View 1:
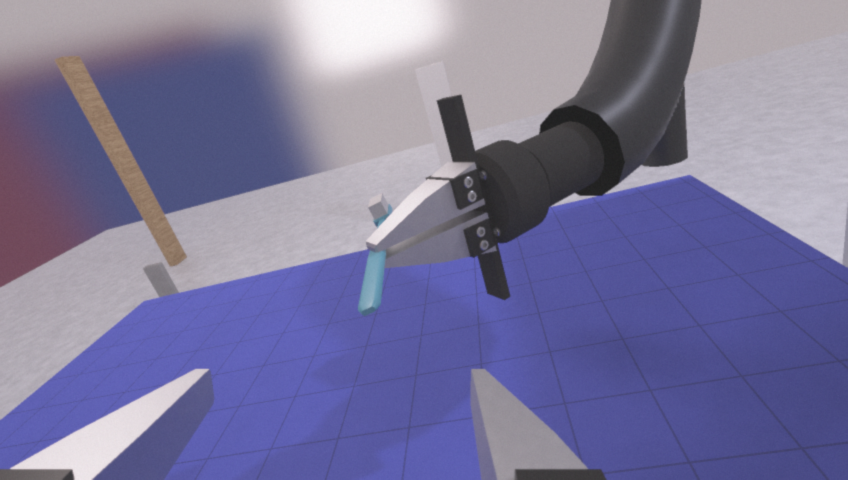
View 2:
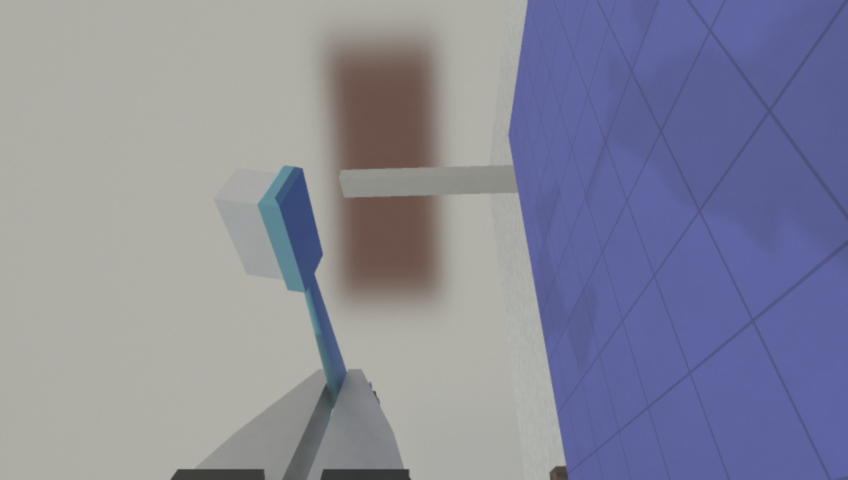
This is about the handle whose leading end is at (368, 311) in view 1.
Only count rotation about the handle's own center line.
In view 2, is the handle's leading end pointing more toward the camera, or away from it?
Away

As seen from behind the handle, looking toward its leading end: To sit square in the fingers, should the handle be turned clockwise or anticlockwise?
Anticlockwise
